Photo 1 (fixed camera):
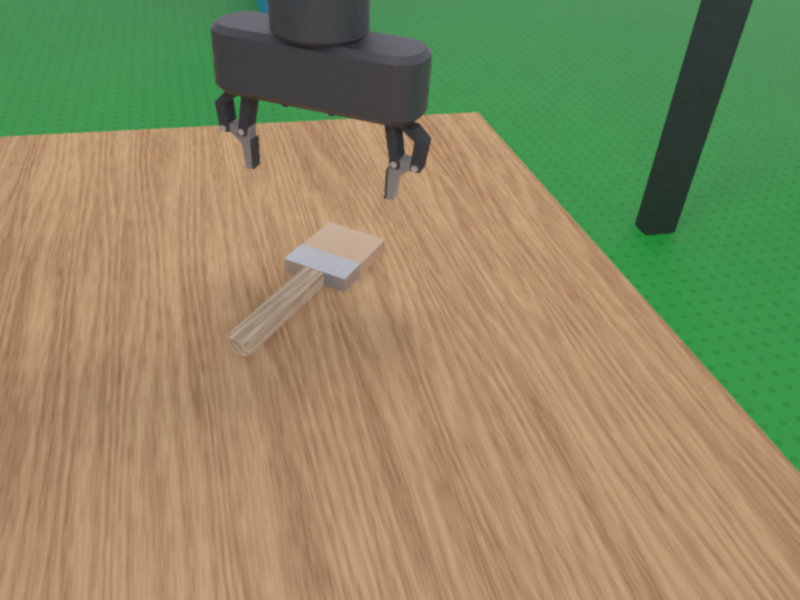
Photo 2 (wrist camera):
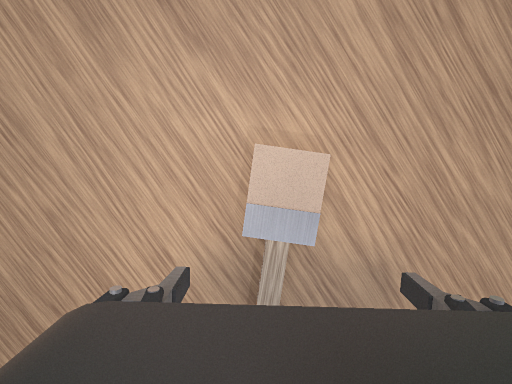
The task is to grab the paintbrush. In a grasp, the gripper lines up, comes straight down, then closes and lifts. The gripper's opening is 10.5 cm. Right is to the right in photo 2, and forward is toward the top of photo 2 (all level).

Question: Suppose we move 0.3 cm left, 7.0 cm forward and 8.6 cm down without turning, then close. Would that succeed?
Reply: No.

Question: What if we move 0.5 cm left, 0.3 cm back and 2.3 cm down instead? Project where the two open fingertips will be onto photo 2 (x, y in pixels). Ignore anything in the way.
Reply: (191, 262) and (372, 267)

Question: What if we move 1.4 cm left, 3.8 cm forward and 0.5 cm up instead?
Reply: (153, 204) and (380, 208)

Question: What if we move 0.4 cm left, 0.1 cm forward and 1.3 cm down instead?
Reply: (187, 264) and (380, 269)

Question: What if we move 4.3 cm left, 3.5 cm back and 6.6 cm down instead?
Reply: (157, 280) and (296, 284)

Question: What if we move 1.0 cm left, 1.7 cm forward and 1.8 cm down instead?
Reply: (178, 233) and (368, 238)

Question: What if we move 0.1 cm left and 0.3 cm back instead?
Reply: (188, 282) and (397, 287)

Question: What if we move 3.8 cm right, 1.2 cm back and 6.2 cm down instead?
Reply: (264, 255) and (411, 259)
